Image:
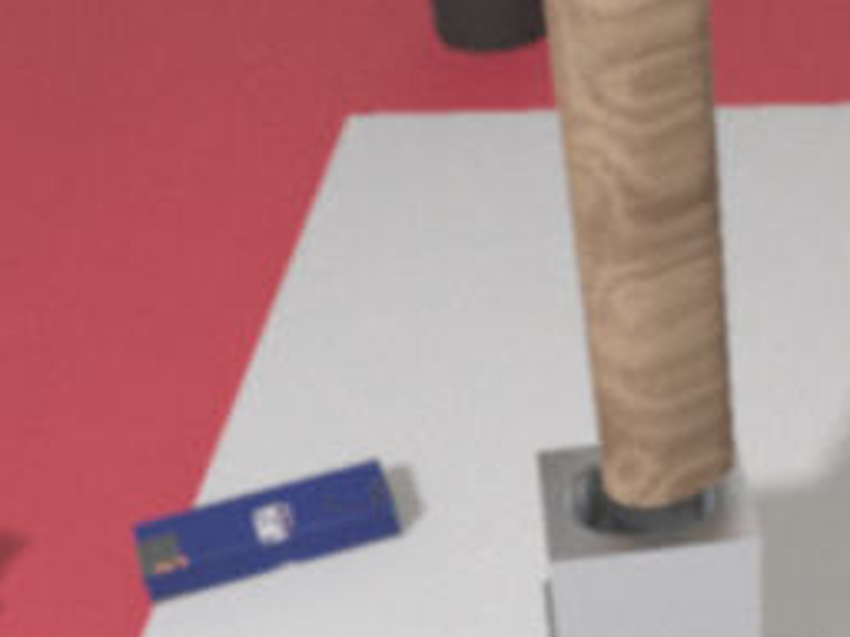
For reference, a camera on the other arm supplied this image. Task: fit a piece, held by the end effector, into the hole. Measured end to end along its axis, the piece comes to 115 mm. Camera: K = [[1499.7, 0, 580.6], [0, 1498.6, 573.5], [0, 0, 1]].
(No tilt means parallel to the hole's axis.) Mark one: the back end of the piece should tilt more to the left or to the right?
right
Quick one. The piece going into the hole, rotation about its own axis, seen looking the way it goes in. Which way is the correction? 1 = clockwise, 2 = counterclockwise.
1
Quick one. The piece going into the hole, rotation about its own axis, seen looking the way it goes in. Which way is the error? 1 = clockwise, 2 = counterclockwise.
2
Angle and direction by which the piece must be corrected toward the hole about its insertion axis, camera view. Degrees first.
29.2° clockwise
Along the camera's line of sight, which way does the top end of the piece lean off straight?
Away from the camera
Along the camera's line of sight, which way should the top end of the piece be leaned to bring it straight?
Toward the camera
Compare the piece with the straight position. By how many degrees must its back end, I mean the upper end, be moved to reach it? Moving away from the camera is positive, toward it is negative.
-8.7°
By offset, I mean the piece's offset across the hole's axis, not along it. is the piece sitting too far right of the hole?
yes
